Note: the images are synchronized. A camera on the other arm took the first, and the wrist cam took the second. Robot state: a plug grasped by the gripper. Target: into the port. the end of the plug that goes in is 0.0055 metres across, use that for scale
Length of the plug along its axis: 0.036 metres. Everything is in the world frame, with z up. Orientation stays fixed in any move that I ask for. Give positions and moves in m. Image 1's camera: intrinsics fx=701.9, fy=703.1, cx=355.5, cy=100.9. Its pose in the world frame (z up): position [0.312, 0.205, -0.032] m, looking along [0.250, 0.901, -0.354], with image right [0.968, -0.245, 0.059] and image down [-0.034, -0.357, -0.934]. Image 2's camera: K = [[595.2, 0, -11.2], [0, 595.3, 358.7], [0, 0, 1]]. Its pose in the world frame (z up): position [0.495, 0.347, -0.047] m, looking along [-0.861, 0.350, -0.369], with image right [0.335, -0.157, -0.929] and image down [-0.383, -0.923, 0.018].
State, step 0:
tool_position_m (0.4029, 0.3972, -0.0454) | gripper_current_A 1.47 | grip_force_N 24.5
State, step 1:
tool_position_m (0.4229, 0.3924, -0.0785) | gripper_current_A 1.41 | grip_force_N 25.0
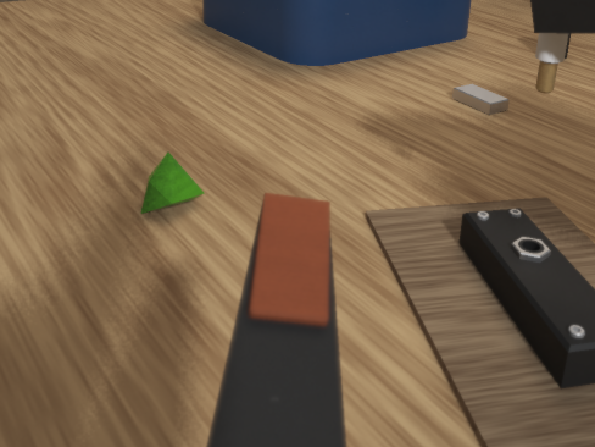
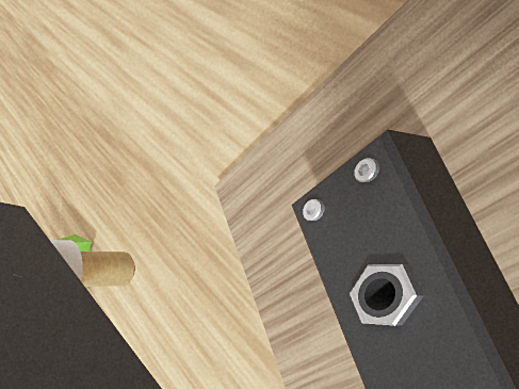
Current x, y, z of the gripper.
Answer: (0.4229, 0.3924, -0.0785)
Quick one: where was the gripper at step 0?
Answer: (0.4029, 0.3972, -0.0454)
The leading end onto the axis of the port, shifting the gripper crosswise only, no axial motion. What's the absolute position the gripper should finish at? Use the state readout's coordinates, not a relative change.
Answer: (0.4249, 0.3880, -0.0785)
